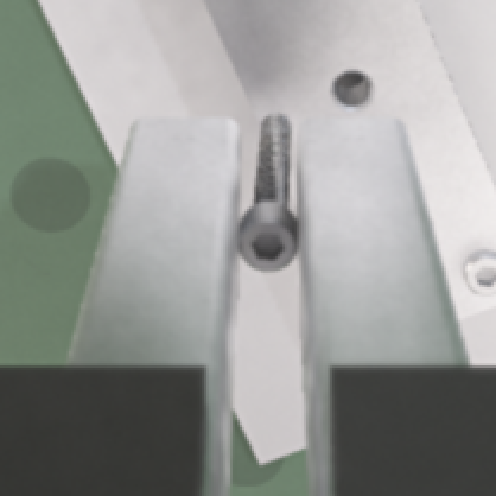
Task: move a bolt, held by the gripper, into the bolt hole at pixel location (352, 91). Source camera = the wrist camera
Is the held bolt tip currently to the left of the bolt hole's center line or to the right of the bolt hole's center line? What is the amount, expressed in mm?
left, 10 mm

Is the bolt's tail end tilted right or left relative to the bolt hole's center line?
left

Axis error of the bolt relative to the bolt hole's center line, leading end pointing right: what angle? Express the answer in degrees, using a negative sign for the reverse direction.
2

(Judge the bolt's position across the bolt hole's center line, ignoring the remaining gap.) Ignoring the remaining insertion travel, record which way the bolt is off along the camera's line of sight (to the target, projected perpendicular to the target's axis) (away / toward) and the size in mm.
Away, 1 mm

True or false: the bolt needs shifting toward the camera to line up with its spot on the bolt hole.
True

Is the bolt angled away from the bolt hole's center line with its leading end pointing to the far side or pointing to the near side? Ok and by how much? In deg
near side, 1°

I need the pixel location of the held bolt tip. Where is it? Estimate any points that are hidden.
(276, 126)

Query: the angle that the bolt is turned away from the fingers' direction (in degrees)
2°

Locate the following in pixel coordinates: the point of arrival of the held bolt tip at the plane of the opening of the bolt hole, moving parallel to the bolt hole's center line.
(276, 106)

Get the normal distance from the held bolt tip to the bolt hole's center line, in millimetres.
10 mm
